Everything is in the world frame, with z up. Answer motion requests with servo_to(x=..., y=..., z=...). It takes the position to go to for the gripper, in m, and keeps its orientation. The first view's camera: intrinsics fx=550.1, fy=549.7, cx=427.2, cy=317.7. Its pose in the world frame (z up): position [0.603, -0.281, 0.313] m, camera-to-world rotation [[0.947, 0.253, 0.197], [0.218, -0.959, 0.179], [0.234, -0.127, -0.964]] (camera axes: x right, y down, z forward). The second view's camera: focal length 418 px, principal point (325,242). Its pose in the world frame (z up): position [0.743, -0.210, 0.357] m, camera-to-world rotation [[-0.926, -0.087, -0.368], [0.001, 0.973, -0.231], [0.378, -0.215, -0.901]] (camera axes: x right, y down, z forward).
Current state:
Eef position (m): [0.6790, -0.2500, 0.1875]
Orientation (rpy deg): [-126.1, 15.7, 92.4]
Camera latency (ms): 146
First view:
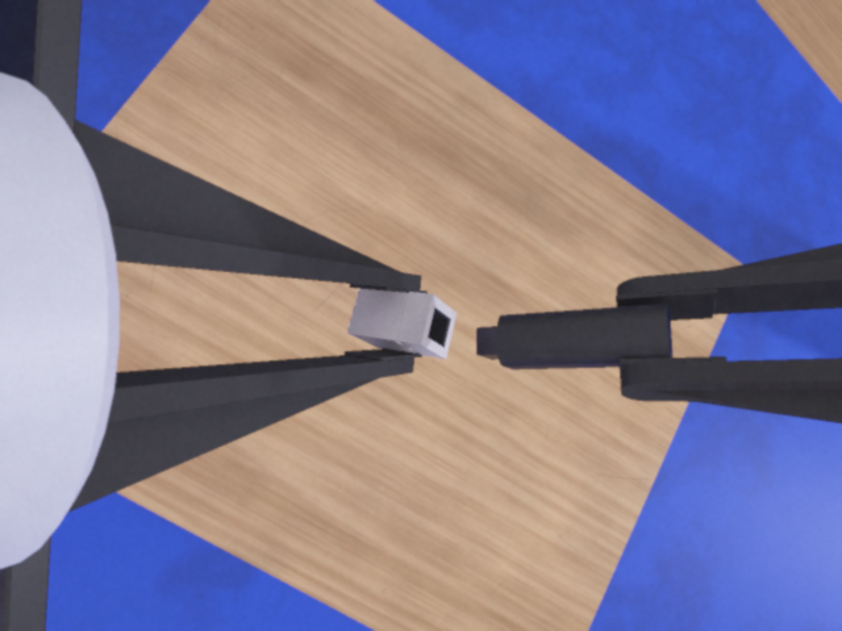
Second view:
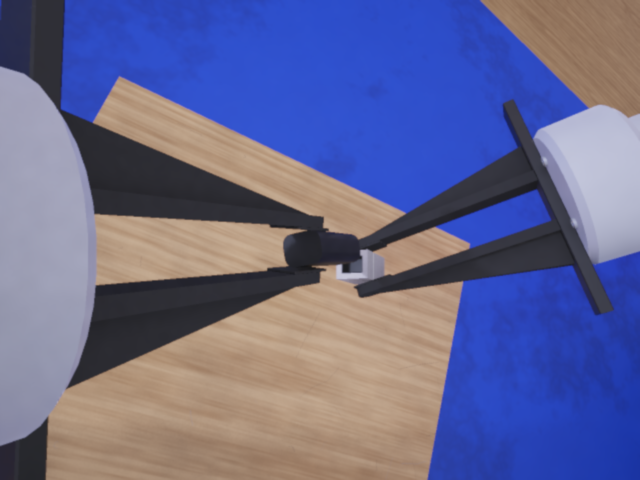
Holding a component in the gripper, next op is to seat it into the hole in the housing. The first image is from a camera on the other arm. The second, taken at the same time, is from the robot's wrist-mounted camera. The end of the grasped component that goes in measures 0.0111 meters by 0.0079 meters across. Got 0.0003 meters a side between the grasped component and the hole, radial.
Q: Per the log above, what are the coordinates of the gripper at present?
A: [0.6790, -0.2500, 0.1875]
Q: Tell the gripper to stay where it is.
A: servo_to(x=0.6790, y=-0.2500, z=0.1875)
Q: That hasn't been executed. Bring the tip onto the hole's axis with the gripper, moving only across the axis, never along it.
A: servo_to(x=0.6833, y=-0.2458, z=0.1823)
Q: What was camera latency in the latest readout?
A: 146 ms
